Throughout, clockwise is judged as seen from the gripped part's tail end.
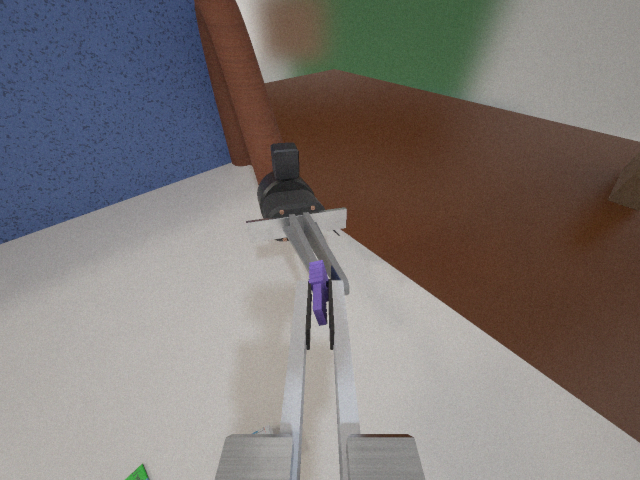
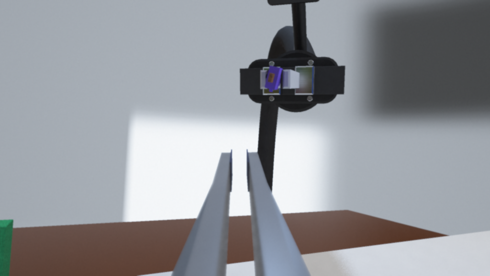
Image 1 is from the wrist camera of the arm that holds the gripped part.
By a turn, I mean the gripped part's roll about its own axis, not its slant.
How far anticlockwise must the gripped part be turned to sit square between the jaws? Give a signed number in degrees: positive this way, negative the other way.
-14
